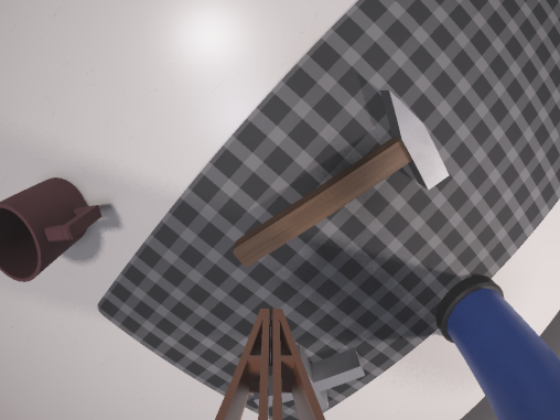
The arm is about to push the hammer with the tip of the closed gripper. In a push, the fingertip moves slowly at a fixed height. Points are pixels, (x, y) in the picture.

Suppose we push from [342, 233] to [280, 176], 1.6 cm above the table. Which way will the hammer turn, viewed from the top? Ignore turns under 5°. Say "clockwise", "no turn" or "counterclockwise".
clockwise
